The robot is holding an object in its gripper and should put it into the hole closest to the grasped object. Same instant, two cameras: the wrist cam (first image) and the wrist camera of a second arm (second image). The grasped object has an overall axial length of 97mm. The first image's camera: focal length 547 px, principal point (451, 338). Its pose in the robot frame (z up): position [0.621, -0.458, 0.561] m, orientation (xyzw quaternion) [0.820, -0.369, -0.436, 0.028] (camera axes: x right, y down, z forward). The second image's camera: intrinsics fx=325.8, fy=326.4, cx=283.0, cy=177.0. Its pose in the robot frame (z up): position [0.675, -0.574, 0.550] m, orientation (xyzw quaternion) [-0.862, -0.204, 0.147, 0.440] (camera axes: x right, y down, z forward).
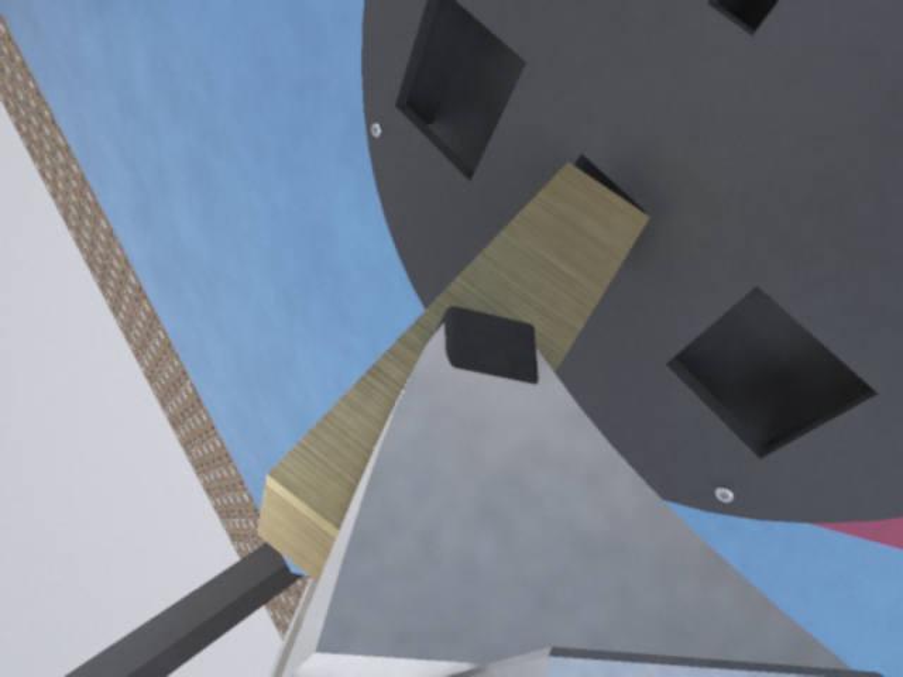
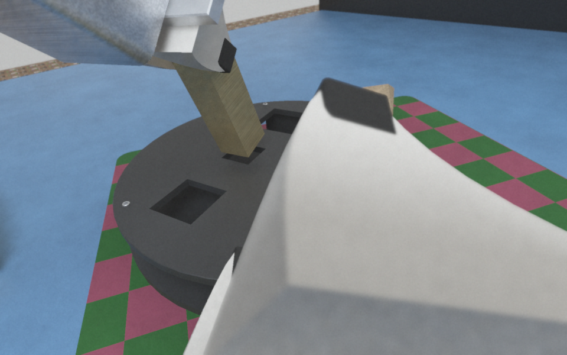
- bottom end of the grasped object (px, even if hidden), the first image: (584, 223)
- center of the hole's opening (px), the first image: (588, 216)
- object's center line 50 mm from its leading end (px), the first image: (490, 345)
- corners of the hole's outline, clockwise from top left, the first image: (581, 152), (646, 212), (595, 274), (539, 219)
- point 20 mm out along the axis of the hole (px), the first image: (543, 235)
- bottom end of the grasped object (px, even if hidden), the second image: (243, 143)
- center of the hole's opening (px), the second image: (243, 153)
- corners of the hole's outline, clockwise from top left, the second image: (221, 157), (240, 143), (265, 148), (248, 164)
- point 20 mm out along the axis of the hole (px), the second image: (239, 127)
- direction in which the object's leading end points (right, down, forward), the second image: [0.25, 0.64, 0.72]
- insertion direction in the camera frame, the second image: [0.07, 0.82, 0.57]
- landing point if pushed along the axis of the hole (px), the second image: (245, 156)
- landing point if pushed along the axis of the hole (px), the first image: (606, 214)
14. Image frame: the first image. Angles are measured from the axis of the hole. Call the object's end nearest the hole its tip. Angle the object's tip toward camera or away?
toward
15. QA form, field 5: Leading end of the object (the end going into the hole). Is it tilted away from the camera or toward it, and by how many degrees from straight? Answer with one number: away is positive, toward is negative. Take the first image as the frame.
6°
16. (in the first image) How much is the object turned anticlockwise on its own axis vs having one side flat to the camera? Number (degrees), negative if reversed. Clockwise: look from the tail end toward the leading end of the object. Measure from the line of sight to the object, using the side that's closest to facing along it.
2
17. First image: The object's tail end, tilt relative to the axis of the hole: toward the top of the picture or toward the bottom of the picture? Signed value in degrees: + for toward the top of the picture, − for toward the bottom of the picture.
-16
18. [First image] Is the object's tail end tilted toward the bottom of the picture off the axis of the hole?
yes
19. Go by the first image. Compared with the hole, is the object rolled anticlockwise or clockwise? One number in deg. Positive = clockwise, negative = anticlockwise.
0
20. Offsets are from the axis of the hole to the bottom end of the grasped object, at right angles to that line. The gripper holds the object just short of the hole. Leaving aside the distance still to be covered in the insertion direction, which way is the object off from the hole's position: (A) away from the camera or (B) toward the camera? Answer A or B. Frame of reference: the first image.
B
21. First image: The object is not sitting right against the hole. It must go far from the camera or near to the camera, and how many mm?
Far from the camera, by 5.0 mm.
